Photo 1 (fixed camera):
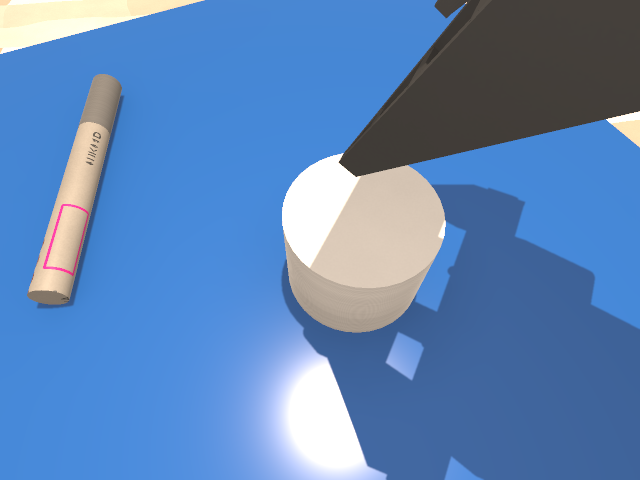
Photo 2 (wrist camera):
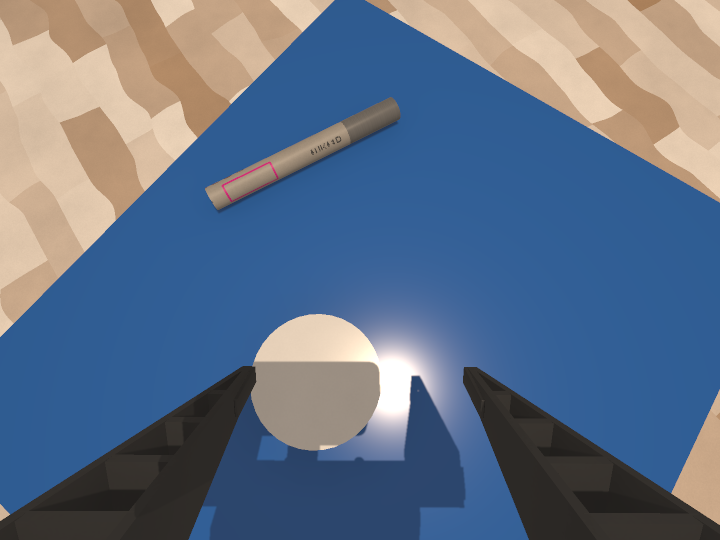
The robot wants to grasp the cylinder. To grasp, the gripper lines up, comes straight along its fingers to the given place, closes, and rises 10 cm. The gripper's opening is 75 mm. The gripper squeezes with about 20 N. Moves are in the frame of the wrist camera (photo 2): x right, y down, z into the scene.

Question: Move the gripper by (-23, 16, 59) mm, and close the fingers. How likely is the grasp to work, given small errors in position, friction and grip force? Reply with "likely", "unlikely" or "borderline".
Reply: likely

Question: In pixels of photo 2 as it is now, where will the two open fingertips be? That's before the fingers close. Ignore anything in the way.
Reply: (241, 374) and (388, 374)
